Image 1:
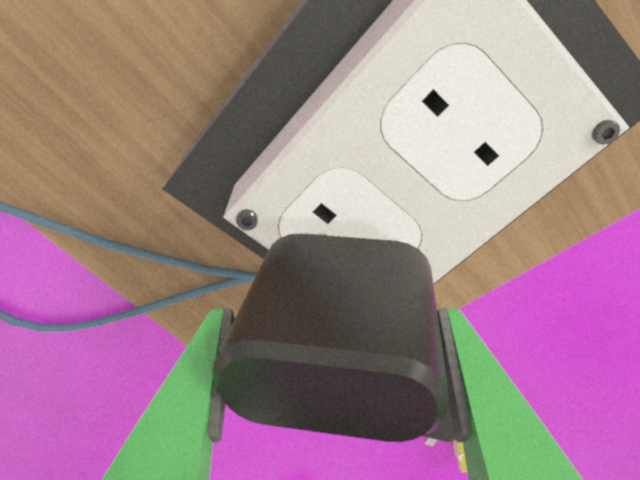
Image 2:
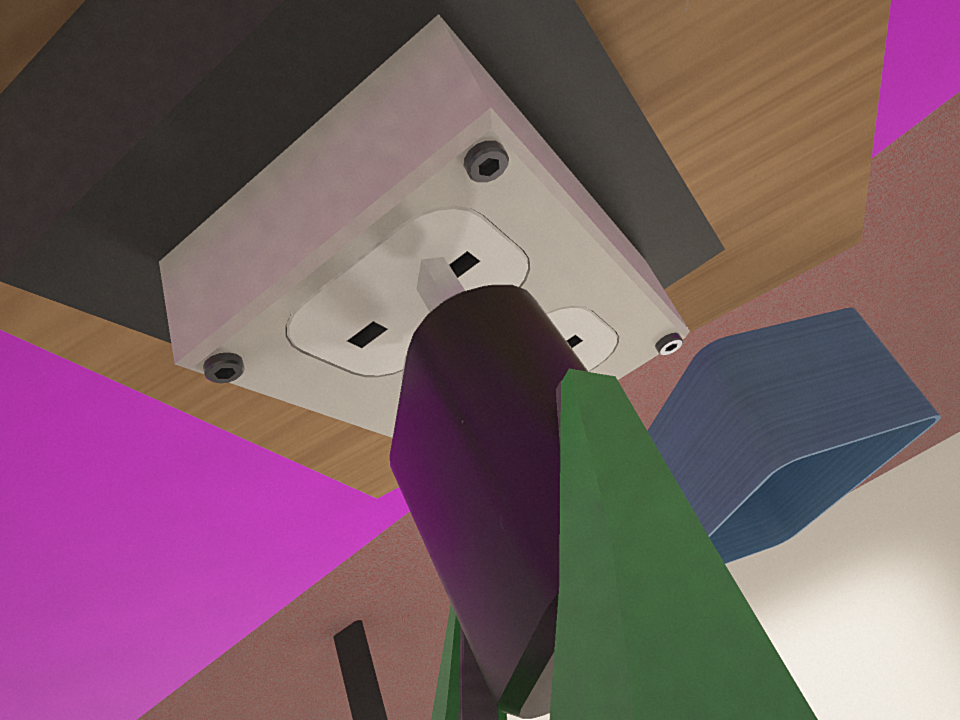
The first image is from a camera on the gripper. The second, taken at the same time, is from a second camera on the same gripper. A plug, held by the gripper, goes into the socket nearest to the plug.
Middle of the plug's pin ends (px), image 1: (351, 240)
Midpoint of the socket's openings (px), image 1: (350, 233)
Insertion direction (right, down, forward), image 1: [0.00, -0.51, 0.86]
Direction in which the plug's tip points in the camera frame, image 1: [0.16, -0.46, 0.87]
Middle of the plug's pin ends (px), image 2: (419, 320)
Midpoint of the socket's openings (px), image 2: (412, 301)
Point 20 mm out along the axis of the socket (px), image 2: (446, 391)
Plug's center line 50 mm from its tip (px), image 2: (553, 556)
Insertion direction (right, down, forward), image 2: [-0.34, -0.79, 0.51]
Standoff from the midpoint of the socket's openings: 4.3 mm
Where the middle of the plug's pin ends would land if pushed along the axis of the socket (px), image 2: (412, 302)
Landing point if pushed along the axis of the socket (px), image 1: (350, 233)
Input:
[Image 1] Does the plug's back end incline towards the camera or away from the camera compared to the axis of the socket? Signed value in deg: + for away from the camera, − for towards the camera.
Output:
-4
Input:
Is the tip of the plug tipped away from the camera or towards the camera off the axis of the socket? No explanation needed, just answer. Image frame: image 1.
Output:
Away
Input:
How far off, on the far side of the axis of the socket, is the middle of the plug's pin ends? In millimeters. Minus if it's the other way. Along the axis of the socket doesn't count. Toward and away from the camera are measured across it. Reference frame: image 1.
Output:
-0.1
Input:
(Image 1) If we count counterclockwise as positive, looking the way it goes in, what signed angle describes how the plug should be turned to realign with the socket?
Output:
-41°
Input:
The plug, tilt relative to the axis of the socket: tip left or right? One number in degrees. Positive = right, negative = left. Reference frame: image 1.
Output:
8
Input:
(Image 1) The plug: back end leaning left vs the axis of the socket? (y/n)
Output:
Yes
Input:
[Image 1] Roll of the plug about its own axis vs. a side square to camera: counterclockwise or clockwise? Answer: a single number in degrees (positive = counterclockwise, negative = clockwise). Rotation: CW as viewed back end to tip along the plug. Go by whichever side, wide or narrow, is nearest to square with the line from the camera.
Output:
6
